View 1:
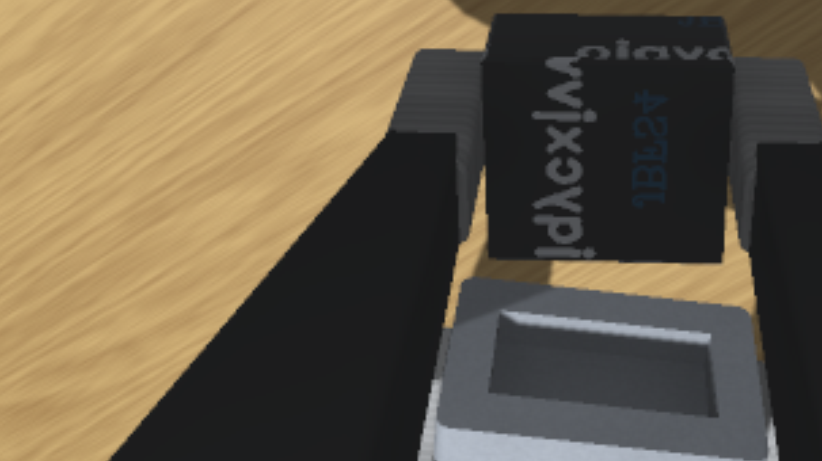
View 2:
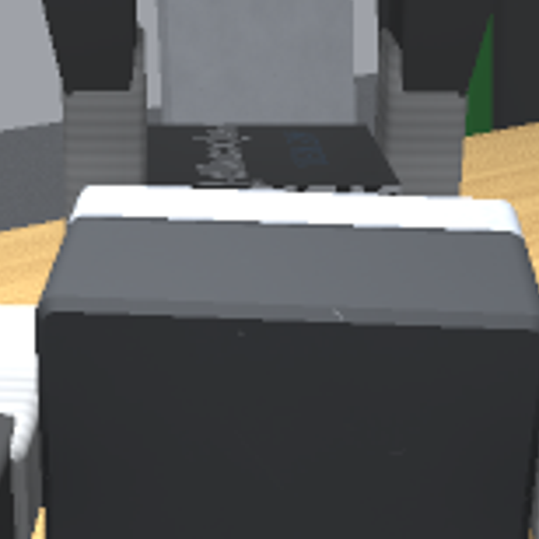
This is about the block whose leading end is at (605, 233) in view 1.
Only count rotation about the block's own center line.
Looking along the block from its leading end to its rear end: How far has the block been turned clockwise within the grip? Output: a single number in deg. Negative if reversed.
0

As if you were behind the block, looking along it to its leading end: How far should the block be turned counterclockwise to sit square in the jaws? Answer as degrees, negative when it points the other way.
0
